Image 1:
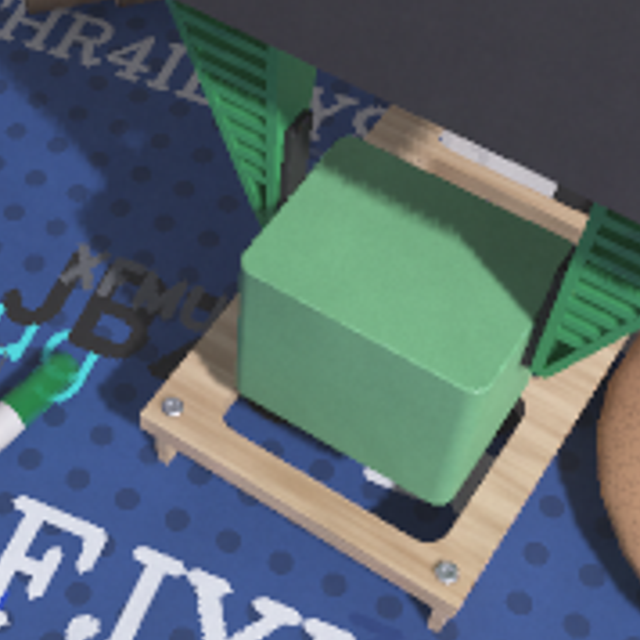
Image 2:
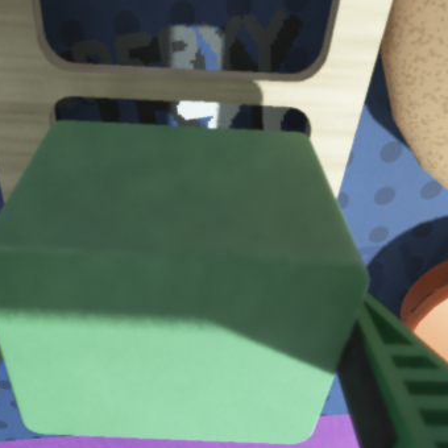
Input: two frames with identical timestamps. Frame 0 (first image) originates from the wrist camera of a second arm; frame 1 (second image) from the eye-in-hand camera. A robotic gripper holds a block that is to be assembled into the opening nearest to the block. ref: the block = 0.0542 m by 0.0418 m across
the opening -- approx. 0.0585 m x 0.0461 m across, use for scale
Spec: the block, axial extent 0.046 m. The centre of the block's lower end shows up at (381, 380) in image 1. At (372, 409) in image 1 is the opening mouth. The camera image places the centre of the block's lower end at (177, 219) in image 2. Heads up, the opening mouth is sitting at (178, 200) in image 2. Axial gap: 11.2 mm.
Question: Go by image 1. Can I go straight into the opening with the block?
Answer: Yes. It's lined up and straight, so slide it straight in.
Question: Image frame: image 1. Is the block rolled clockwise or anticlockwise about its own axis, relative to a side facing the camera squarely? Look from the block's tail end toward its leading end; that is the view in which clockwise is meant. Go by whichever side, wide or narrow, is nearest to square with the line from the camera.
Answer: clockwise
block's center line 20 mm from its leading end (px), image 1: (392, 330)
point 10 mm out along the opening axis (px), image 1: (378, 386)
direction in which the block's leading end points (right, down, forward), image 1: [0.04, 0.54, 0.84]
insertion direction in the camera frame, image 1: [0.03, 0.54, 0.84]
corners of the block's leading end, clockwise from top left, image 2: (48, 121), (313, 134), (277, 294), (72, 285)
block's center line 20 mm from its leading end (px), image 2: (175, 270)
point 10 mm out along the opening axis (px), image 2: (177, 220)
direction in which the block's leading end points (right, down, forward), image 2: [0.02, -0.69, 0.72]
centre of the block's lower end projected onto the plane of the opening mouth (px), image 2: (178, 195)
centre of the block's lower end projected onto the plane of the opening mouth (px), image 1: (375, 405)
